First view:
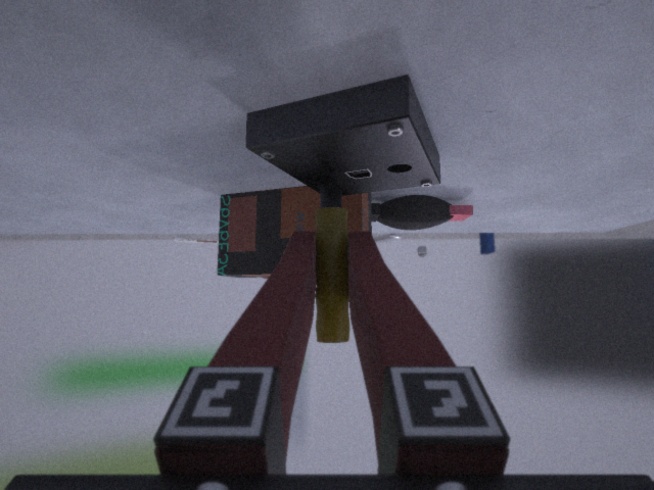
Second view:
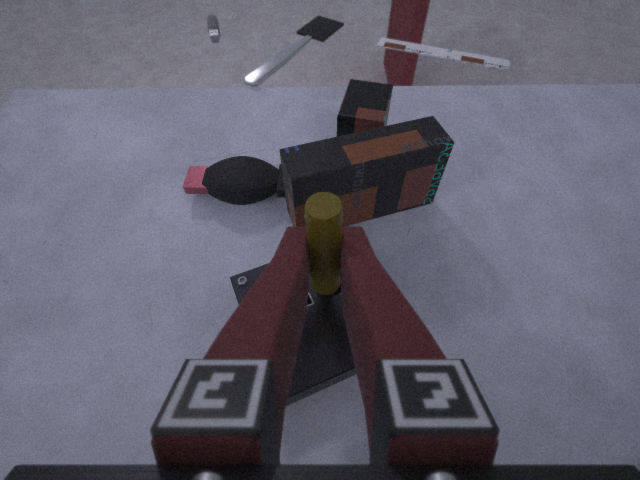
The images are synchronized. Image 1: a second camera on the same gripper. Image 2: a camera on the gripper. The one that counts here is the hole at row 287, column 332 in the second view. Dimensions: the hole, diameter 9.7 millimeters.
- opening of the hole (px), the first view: [323, 179]
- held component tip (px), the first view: [330, 186]
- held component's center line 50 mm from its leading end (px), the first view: [332, 308]
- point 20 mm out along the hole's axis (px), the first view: [323, 225]
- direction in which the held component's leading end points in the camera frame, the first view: [-0.01, -0.99, 0.13]
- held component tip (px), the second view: [325, 292]
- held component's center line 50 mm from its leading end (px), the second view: [324, 227]
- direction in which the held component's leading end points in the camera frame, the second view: [0.01, 0.59, 0.81]
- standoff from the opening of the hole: 5 mm
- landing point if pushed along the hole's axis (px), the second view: [325, 296]
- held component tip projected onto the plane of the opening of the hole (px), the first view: [330, 175]
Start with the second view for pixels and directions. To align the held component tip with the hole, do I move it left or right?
right
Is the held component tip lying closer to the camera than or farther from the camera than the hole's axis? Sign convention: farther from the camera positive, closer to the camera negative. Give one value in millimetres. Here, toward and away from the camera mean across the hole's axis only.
-5
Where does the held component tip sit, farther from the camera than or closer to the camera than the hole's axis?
closer
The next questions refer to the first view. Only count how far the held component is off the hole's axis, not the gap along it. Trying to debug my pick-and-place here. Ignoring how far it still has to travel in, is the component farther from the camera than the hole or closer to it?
Closer
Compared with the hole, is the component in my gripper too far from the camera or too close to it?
It's too close to the camera.
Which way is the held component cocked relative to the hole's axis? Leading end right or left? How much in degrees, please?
left, 1 degree
